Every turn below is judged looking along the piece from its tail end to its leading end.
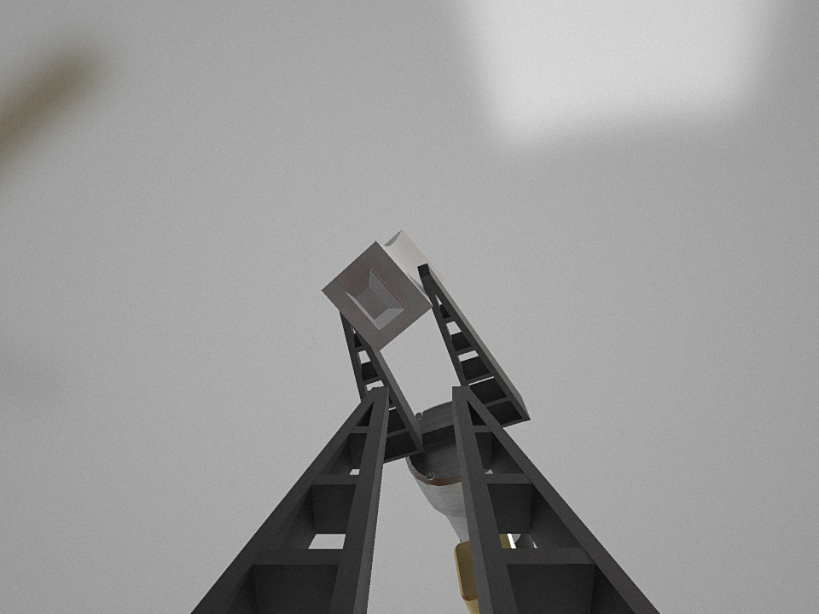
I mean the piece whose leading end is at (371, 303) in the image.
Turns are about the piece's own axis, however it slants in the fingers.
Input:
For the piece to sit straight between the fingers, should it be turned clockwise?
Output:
no
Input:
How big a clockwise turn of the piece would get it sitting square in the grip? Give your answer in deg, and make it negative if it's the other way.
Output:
-22
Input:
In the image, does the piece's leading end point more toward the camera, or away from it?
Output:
toward
